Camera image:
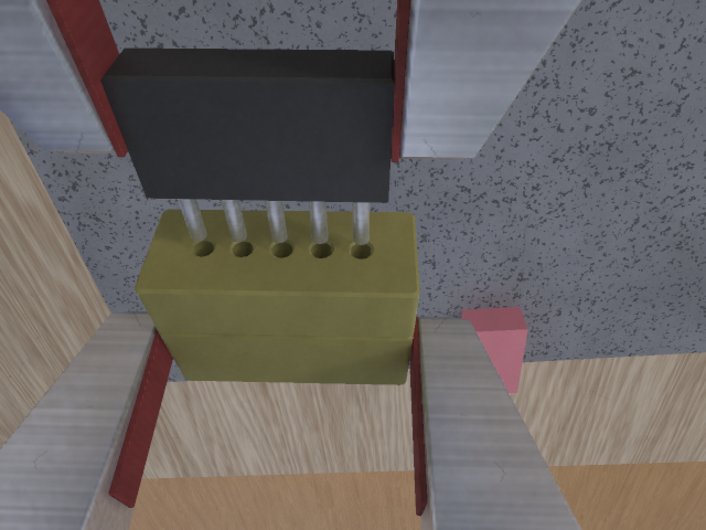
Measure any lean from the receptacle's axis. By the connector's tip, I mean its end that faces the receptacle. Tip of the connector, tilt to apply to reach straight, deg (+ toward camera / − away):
-3.2°
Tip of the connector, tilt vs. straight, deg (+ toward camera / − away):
3.2°
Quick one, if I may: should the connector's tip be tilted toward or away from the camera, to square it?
Away
